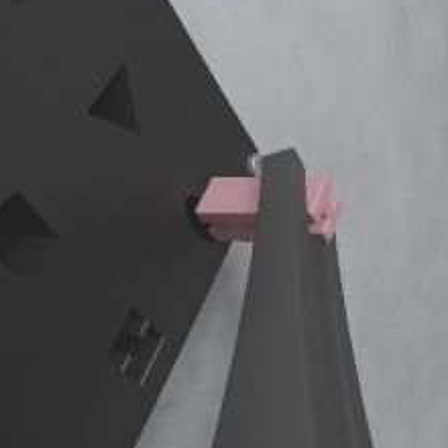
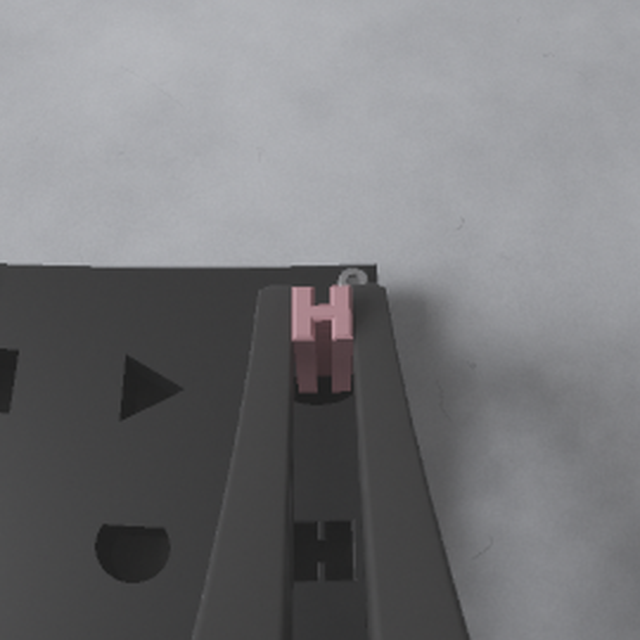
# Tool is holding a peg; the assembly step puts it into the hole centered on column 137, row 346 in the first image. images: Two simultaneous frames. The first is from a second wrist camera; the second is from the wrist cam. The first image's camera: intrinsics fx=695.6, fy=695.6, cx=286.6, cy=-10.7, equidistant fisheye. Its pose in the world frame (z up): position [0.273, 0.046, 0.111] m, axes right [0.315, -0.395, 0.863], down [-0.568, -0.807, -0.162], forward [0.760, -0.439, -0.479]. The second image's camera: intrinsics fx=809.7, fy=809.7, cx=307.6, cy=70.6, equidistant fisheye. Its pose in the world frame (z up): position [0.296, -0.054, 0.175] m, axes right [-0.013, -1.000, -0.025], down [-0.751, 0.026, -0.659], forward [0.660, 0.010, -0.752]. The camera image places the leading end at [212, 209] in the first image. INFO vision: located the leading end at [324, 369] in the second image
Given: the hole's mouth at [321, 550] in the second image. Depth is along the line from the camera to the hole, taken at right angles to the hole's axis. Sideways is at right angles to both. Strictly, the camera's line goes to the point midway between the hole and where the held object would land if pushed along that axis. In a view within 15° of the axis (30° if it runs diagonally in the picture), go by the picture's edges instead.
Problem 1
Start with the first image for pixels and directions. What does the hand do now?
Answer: Move the peg 31.5 mm toward the bottom of the picture and 21.4 mm to the near side. Then guide it straight in.
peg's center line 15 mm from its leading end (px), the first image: [268, 209]
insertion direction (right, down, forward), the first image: [-0.86, 0.16, 0.48]
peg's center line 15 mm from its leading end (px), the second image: [323, 342]
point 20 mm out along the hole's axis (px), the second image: [320, 536]
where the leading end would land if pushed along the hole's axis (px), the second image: [324, 369]
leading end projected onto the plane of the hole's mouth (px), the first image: [211, 209]

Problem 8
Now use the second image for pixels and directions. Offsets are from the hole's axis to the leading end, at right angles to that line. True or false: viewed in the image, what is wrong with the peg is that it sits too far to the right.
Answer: True
